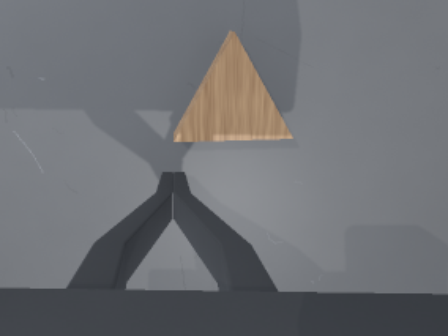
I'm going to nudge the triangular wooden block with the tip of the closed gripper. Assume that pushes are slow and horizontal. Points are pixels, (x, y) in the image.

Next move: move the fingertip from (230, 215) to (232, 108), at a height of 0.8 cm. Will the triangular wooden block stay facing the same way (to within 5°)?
Yes
